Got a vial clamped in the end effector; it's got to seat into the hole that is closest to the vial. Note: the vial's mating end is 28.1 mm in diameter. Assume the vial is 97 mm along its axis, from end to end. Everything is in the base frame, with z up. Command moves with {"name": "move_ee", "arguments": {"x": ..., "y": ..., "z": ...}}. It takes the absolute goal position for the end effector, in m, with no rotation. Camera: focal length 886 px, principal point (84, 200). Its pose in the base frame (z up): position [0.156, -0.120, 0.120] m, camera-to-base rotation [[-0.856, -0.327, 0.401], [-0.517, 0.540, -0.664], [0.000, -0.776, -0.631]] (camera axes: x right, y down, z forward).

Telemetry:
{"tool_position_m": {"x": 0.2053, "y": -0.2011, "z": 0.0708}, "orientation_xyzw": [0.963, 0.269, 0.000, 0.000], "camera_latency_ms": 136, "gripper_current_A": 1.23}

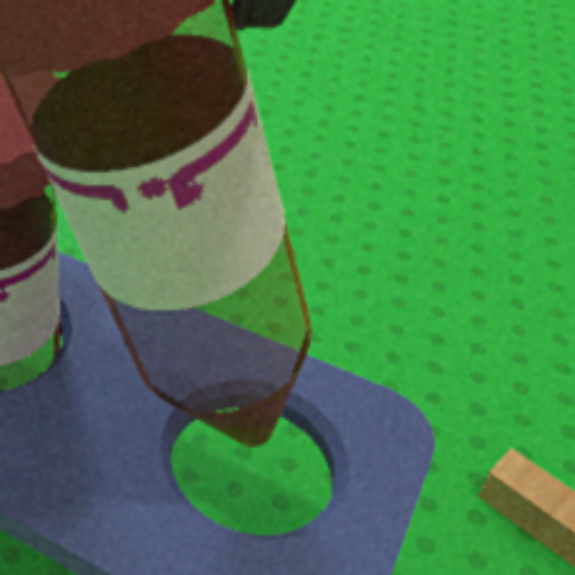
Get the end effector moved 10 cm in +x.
{"name": "move_ee", "arguments": {"x": 0.3053, "y": -0.2011, "z": 0.0708}}
